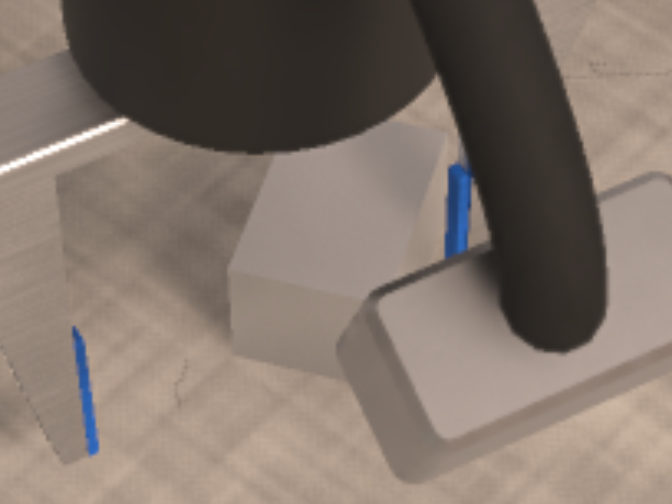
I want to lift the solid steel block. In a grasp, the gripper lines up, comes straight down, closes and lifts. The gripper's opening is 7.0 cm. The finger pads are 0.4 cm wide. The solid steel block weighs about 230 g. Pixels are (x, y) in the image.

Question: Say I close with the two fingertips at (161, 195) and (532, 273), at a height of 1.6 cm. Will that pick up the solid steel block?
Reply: Yes
